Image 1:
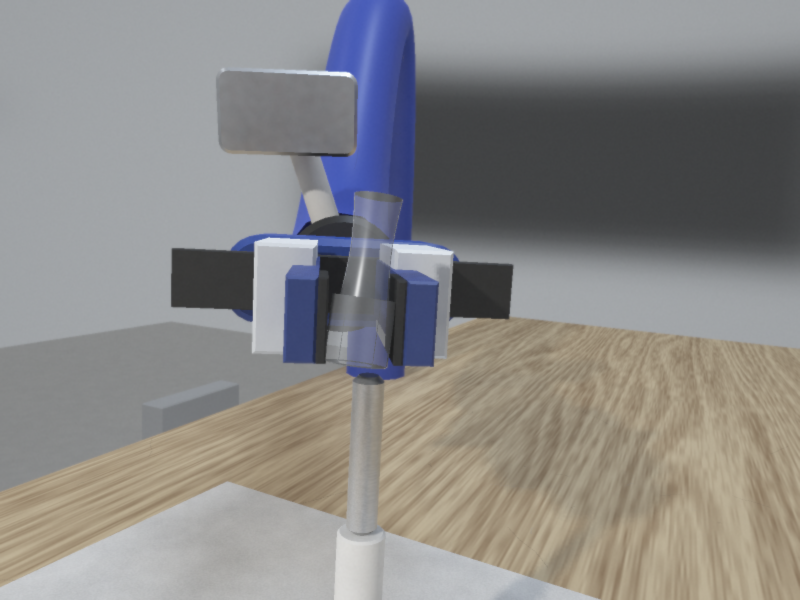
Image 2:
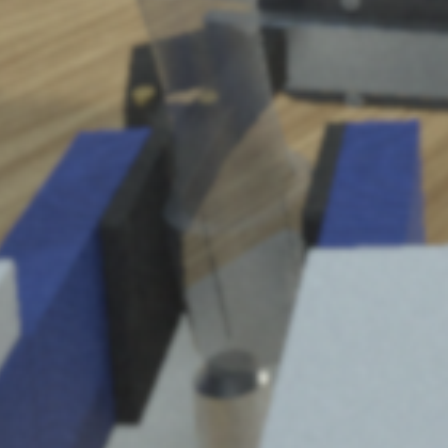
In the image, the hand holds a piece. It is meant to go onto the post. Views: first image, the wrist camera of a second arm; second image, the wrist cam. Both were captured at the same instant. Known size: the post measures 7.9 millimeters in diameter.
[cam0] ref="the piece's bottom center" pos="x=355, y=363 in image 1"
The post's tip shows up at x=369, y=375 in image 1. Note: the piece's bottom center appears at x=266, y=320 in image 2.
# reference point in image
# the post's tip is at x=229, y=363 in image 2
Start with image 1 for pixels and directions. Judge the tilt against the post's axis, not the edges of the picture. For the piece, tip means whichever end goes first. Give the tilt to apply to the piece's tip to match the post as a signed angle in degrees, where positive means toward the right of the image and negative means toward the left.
+5°
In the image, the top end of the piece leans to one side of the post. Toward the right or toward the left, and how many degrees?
Toward the right, 5°
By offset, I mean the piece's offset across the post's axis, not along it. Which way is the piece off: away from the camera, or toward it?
toward
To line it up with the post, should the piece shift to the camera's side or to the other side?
the other side
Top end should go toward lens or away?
toward
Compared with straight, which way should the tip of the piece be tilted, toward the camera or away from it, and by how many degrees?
Away from the camera, 7°
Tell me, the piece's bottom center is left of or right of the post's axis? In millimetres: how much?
3.5 mm left
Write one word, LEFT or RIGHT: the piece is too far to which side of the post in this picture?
LEFT
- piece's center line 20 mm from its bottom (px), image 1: x=366, y=281
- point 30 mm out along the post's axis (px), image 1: x=374, y=252
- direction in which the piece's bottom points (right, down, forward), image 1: [-0.14, 0.99, 0.00]
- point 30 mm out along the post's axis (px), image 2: x=210, y=88
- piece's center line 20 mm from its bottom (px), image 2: x=231, y=154
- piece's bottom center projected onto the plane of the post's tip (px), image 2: x=267, y=348
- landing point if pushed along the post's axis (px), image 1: x=354, y=377
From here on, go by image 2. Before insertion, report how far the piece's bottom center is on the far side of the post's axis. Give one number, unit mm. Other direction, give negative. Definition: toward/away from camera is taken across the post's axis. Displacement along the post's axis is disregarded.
+1.5
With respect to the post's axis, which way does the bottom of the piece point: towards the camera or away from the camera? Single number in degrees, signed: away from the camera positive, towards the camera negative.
+6
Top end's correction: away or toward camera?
away
